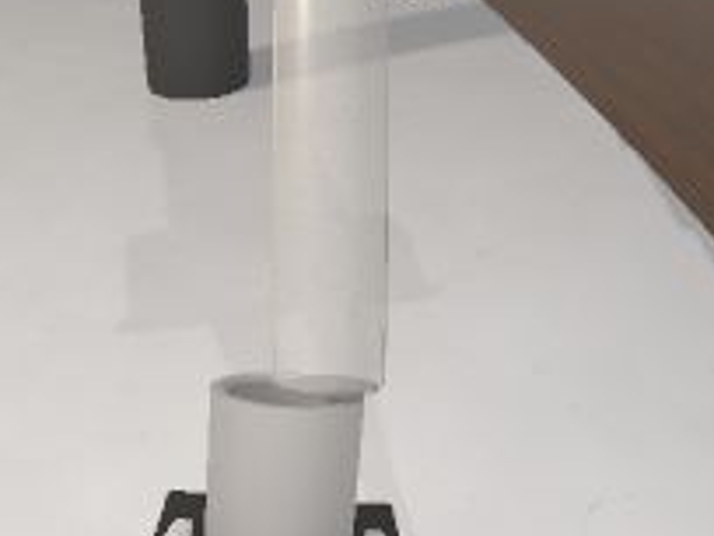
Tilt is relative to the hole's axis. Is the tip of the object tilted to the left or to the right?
The tip is tilted to the right.
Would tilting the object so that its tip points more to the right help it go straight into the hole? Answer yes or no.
no
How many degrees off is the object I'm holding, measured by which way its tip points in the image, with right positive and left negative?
3°
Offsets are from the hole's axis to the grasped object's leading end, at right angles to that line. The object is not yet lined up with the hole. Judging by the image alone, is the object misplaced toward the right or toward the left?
Toward the right
